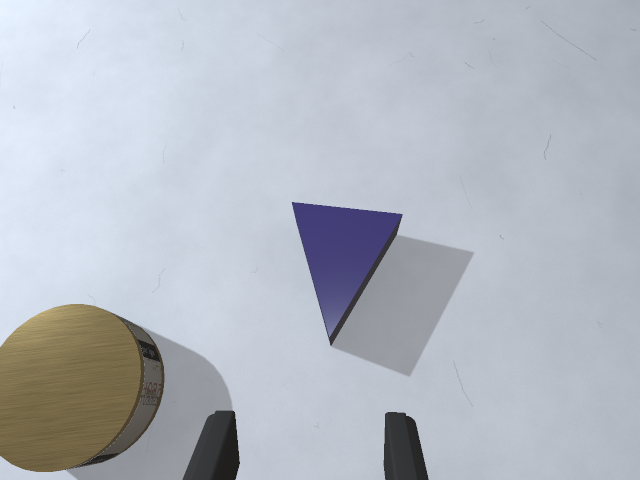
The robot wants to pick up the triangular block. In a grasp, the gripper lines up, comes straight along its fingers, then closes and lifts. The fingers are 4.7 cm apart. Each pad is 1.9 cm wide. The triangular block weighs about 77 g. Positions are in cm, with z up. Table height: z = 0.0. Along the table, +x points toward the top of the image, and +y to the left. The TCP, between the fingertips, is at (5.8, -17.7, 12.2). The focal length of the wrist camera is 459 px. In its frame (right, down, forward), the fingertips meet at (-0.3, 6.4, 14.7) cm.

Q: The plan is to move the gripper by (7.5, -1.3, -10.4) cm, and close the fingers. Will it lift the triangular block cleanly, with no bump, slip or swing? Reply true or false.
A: true
